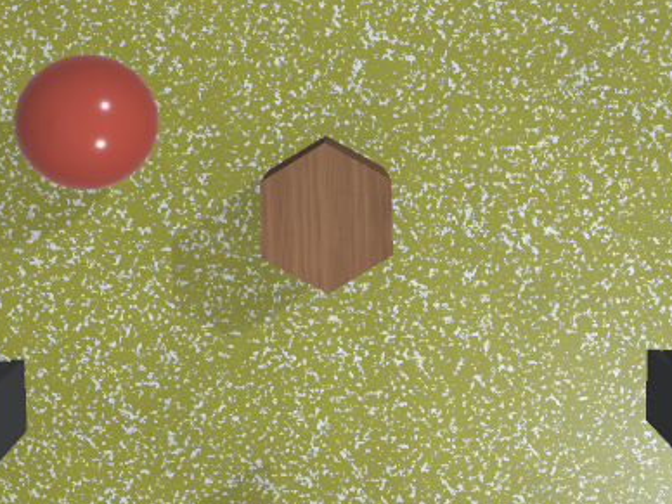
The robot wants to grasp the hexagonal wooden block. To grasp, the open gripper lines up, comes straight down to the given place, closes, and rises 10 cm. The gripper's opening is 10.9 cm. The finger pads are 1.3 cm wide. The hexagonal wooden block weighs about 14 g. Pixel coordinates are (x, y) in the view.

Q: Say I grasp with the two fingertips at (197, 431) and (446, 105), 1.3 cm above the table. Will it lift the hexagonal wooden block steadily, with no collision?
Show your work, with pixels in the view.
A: Way in: clear.
The fingers overlap it by 1.2 cm from their tips.
Width at the pads: 3.2 cm
Once gripped, the pads press on it head-on.
Weight: about 14 g
Center of mass: (326, 209), 0.9 cm horizontally from the middle of where it's gripped
The pads can hold that.
Answer: Yes.
